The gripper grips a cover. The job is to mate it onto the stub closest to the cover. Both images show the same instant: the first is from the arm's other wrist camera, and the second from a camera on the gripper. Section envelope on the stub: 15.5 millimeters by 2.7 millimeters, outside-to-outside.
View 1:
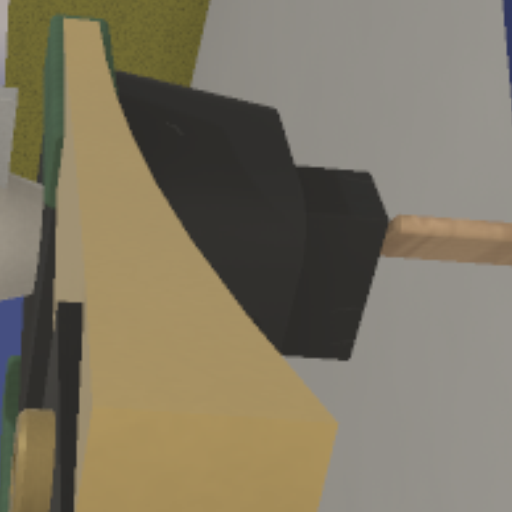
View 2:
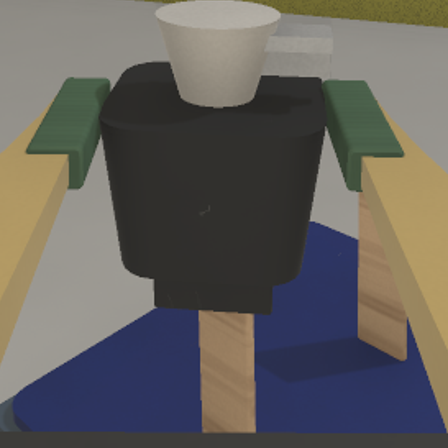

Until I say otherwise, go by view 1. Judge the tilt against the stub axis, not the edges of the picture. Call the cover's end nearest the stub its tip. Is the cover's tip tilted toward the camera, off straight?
No.

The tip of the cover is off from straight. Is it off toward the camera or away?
away

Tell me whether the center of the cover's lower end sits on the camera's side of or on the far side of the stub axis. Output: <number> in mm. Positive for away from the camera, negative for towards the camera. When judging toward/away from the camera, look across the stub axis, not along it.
-3.2

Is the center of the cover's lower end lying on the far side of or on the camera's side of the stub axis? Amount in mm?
camera's side, 3.2 mm

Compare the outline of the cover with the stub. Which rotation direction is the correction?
Clockwise

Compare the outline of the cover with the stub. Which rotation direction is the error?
Counterclockwise

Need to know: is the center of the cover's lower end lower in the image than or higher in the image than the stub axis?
lower

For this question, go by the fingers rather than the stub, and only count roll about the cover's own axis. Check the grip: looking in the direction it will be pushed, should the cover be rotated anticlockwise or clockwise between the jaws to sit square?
It should be rotated anticlockwise between the jaws.
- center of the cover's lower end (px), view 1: (360, 266)
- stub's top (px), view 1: (380, 235)
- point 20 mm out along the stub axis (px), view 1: (237, 224)
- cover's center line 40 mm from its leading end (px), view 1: (65, 241)
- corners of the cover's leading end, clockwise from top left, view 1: (370, 169), (390, 220), (349, 363), (333, 307)
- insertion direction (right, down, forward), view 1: [0.99, 0.09, 0.06]
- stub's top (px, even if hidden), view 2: (224, 295)
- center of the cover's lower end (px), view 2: (214, 294)
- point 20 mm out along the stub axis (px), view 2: (222, 208)
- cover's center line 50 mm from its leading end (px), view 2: (217, 63)
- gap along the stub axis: 3.6 mm
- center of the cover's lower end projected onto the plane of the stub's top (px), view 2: (215, 310)
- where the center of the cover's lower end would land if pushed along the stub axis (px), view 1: (386, 268)
